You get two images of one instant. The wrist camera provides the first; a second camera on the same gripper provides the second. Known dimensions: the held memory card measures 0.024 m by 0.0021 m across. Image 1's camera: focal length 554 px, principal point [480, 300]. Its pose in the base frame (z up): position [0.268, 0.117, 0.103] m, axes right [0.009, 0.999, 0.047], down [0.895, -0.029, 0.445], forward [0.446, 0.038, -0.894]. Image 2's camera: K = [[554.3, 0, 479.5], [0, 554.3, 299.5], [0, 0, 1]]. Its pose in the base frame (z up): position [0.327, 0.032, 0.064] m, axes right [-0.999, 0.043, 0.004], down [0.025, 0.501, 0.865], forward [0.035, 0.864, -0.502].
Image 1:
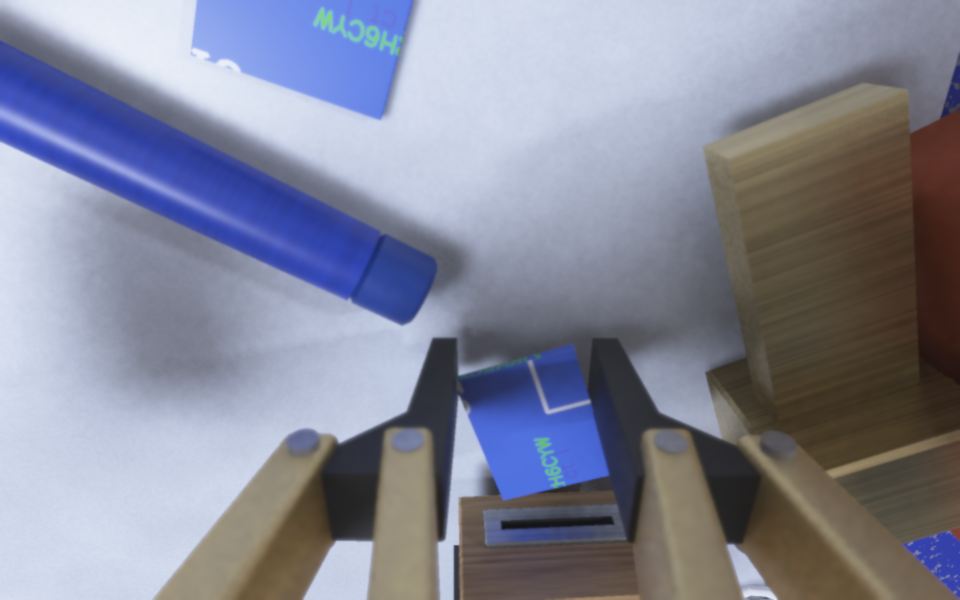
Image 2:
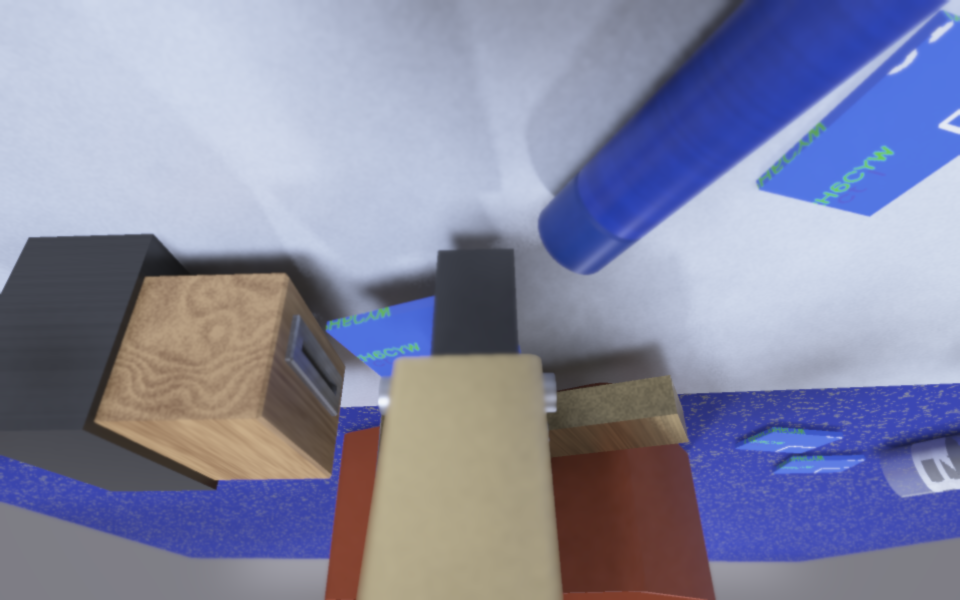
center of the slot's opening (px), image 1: [557, 522]
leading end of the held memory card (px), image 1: [556, 484]
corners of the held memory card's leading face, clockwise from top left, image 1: [503, 493], [611, 468], [612, 475], [503, 500]
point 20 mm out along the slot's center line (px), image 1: [562, 450]
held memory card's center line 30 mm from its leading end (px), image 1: [515, 371]
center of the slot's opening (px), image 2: [321, 370]
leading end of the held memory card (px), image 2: [358, 353]
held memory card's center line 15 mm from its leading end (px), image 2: [422, 339]
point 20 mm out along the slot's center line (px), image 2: [416, 368]
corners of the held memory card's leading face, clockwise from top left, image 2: [326, 321], [386, 373], [385, 381], [325, 331]
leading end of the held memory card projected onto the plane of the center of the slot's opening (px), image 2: [323, 354]
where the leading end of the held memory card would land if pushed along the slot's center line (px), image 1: [555, 509]

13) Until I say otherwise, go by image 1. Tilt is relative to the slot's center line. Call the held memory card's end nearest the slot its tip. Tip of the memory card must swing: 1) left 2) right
1

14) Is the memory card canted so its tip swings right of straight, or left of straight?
Right

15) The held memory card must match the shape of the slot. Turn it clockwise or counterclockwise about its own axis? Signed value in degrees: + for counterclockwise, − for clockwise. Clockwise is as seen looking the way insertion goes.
4

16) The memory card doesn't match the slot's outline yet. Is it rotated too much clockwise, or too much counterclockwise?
It's rotated too much clockwise.

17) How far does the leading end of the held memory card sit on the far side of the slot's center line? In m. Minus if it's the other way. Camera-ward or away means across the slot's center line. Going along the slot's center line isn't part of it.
0.0035

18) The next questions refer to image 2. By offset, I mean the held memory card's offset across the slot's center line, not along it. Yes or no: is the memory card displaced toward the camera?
No

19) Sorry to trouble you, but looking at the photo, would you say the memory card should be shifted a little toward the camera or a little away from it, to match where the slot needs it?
toward
